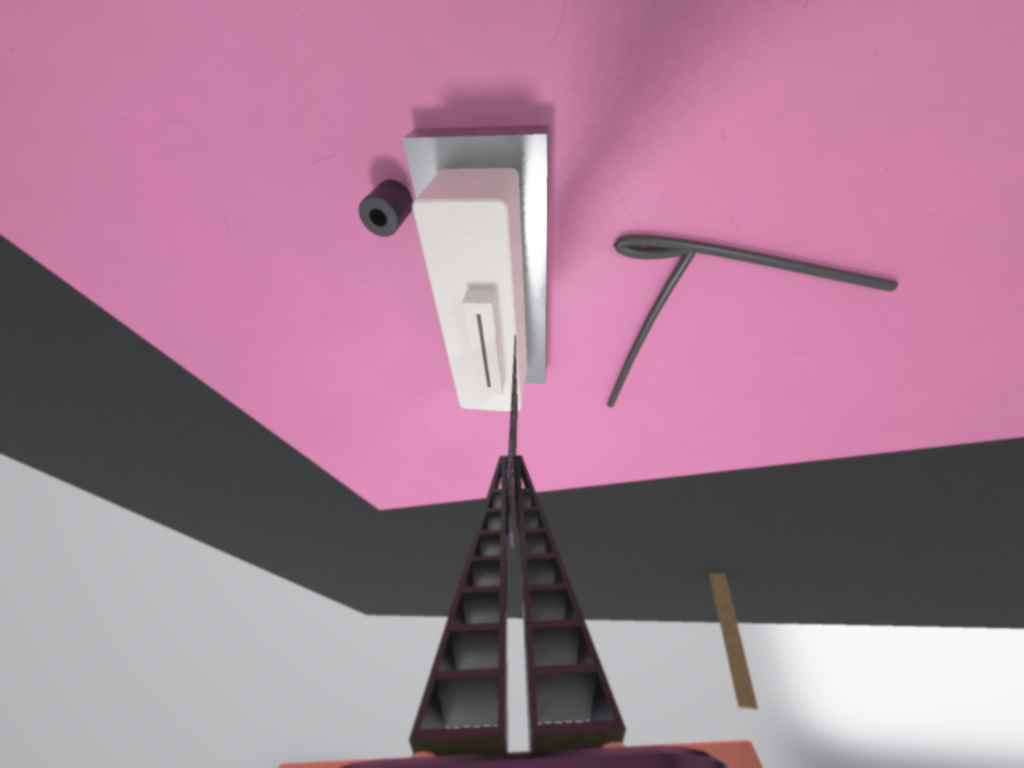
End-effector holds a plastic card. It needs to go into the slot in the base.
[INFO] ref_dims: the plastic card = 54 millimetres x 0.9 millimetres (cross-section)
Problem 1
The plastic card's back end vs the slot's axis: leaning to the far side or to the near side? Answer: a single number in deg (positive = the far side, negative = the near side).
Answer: -3
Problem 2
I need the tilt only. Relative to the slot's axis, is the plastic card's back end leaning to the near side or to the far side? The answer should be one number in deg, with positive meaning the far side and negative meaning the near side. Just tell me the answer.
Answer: -3
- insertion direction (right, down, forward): [0.12, -0.71, 0.69]
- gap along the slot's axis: 11.6 mm
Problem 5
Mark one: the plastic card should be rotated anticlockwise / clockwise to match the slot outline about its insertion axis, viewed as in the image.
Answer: anticlockwise
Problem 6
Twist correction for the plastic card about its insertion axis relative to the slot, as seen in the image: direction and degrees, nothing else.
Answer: counterclockwise 2°
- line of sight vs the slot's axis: 43°
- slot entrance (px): (484, 354)
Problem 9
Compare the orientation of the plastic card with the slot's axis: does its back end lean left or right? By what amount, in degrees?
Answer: 5° right
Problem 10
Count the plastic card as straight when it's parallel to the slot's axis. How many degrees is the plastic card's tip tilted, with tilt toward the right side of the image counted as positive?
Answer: -5°
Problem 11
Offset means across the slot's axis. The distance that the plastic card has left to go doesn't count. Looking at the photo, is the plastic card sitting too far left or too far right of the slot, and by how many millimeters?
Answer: Too far right, 20.2 mm
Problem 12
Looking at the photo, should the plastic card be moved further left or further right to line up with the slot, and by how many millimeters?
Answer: Further left, 20.2 mm
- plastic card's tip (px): (516, 374)
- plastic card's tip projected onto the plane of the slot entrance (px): (518, 360)
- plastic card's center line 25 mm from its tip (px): (515, 407)
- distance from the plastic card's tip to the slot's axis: 20.2 mm
